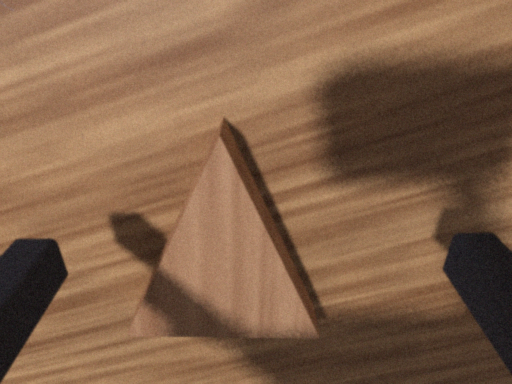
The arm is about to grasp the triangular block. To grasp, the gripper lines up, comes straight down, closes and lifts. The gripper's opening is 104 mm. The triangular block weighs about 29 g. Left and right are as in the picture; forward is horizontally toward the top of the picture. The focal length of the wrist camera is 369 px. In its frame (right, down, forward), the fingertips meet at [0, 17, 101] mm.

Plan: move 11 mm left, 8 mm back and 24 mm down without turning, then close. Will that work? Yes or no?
Yes

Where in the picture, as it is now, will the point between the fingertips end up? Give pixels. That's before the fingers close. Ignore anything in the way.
[223, 225]

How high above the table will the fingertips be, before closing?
7 mm
